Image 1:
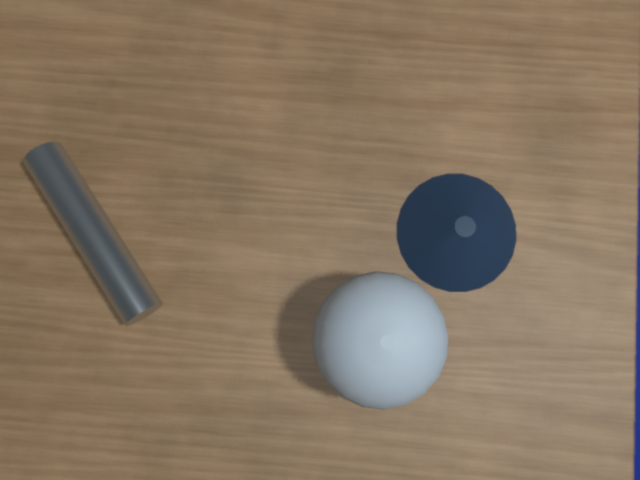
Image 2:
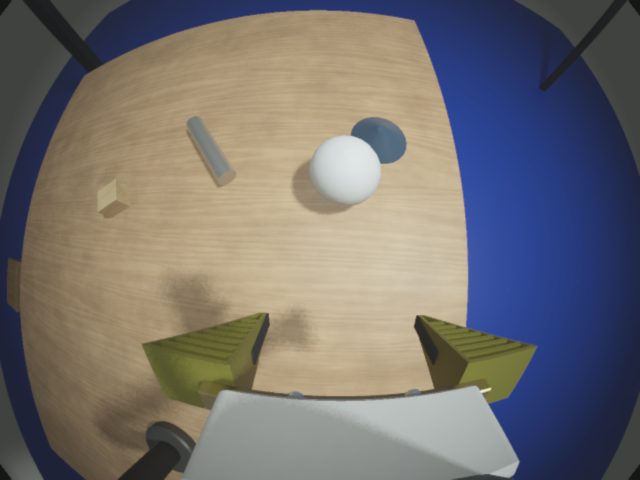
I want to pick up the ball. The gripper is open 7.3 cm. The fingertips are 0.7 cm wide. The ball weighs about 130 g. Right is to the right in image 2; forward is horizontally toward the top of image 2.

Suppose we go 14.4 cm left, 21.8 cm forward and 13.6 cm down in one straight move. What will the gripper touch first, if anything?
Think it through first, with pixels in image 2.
Path of the gripper's tip: (343, 322) to (223, 128)
Height above the table: 14.7 cm to 1.1 cm
After 26.2 cm, a finger hits the solid steel rod at (202, 141).
Answer: The solid steel rod
